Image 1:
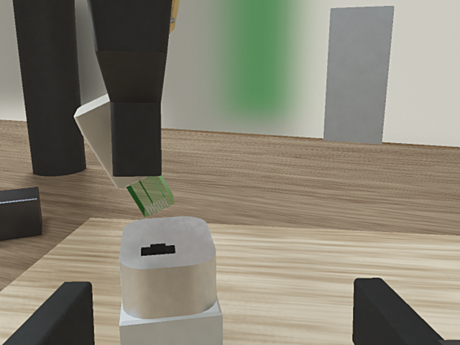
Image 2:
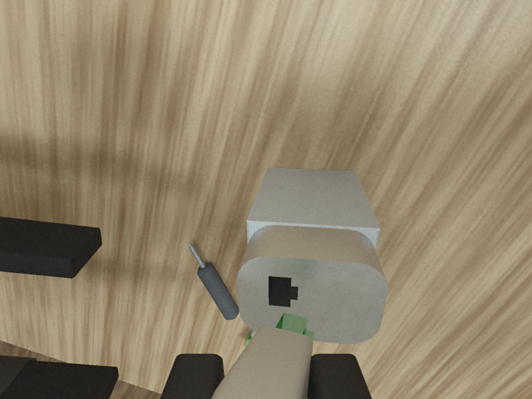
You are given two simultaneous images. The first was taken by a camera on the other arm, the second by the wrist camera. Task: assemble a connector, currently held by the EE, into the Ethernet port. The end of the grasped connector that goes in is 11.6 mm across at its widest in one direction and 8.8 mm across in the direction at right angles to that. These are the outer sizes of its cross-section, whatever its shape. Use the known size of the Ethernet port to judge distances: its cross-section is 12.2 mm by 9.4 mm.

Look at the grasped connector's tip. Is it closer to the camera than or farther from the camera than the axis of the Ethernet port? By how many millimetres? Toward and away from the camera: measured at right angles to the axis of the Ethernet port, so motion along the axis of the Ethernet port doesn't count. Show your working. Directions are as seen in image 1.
Image 1: tip at (159, 206), Ethernet port at (158, 250)
Image 2: tip at (293, 335), Ethernet port at (279, 291)
Let g be the gap along the axis, d the offset away from image 1's camera, and s the offset to the right in image 1
s ≈ 1.3 mm
In image 1 it looks 15.6 mm out along the axis: 0.91 g + 0.42 d = 15.6
In image 2 it looks 5.2 mm across the axis (right is positive): 1.0 d + 0.09 s = 5.2
Solving: g = 14.8 mm, d = 5.1 mm
Answer: 5.1 mm farther

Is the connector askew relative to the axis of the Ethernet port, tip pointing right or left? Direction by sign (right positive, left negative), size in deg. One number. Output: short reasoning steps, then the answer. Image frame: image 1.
Tip at (159, 206)
30 mm back along its center line: (118, 137)
If it were straight, that would be at (155, 124)
The difference has a component of 37.8 px left
At about 3.02 px/mm, that's 37.8 / 3.02 = 12.5 mm
Its rear end leans asin(12.5 / 30) = 25° that way, so its tip points right
Answer: 25

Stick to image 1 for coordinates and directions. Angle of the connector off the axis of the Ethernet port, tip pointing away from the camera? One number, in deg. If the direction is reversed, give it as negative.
9

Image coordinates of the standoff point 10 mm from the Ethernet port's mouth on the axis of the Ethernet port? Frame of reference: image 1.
(156, 224)

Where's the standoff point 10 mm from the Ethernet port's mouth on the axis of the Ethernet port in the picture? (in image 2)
(276, 316)

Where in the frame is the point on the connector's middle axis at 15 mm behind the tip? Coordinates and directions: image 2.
(281, 365)

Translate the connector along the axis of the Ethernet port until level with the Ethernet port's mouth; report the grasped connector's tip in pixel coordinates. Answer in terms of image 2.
(295, 296)

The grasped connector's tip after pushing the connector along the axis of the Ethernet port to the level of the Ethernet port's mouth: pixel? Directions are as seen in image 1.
(161, 244)

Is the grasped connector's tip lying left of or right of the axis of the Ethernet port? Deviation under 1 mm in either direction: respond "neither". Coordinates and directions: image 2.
right

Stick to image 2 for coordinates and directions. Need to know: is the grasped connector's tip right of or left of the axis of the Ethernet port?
right
